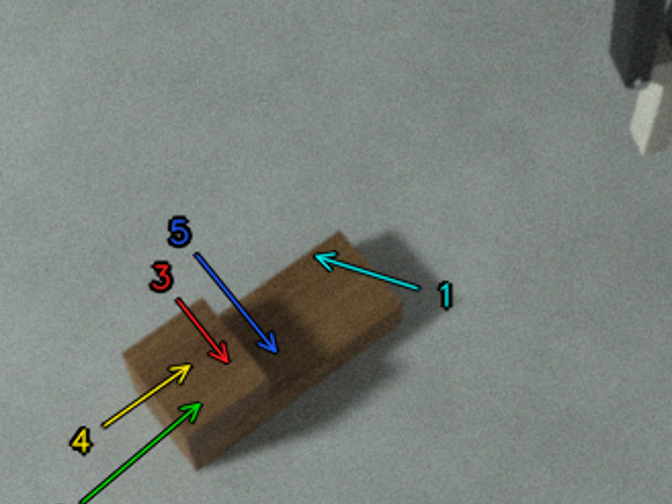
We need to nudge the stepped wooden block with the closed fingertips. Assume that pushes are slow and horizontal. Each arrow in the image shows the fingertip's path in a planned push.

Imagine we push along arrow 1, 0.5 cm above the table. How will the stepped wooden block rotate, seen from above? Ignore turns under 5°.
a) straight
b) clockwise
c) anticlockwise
c
